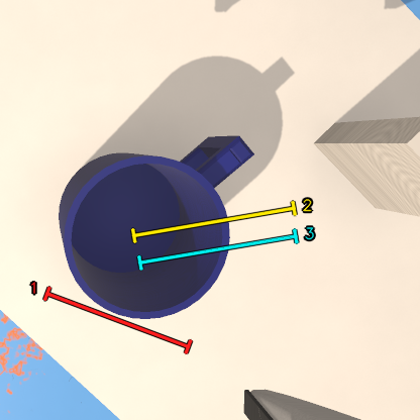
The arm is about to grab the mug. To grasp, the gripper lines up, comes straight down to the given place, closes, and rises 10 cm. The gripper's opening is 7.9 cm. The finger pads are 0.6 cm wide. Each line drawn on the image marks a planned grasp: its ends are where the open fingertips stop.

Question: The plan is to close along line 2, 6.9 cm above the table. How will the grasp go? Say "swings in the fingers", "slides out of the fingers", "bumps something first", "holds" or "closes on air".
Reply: holds
